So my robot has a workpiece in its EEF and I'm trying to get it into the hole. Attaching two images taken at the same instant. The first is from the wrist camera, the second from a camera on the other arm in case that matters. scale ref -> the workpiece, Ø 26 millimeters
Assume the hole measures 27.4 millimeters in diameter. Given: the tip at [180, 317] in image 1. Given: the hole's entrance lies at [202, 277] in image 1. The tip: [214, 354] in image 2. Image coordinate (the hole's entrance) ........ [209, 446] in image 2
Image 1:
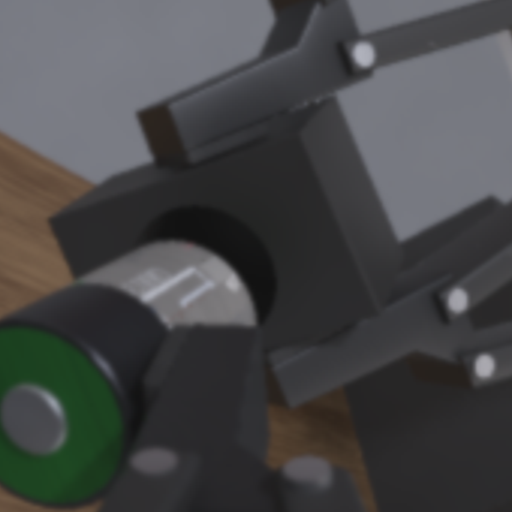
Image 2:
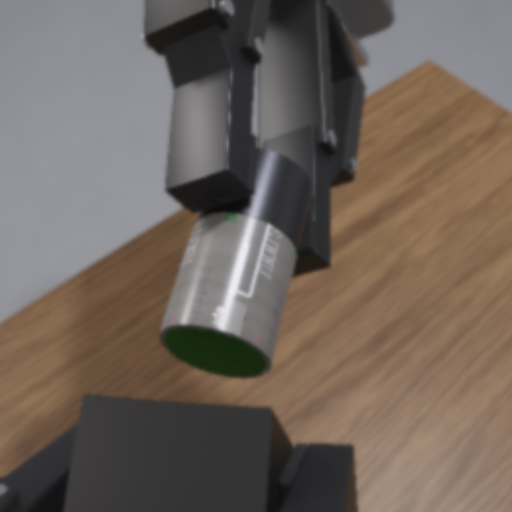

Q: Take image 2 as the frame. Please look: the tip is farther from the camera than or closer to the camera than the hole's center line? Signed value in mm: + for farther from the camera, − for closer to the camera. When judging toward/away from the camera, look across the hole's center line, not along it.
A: -1.7

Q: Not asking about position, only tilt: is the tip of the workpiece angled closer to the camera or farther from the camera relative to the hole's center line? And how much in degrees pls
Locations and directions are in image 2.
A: closer, 0.3 deg

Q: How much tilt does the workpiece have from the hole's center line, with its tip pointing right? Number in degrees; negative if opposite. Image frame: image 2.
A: -6.6

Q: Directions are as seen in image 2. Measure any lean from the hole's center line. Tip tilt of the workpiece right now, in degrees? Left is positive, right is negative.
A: +6.6°
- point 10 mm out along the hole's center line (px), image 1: [186, 295]
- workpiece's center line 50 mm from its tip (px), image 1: [35, 417]
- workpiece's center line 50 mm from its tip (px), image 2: [263, 180]
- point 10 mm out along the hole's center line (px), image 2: [213, 403]
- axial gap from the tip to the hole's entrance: 20.9 mm
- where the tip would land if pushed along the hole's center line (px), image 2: [203, 443]
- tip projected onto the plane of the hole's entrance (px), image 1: [213, 277]

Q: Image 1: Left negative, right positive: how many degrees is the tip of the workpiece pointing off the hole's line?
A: 4.4°
